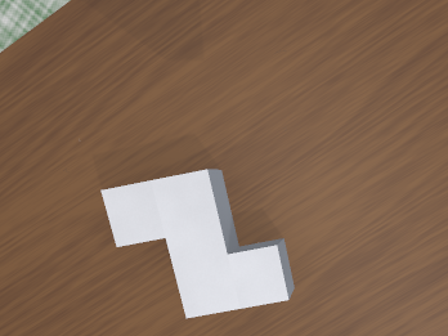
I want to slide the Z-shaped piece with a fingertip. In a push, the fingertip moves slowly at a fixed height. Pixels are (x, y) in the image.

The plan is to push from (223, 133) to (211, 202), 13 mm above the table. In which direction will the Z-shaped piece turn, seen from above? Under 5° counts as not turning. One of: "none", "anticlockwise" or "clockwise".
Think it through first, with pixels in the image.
In the image, it goes mostly down.
The center of mass is at (204, 242).
The push's line passes through the center of mass.
Pushing down, through the center of mass, slides it with almost no turn.
Answer: none
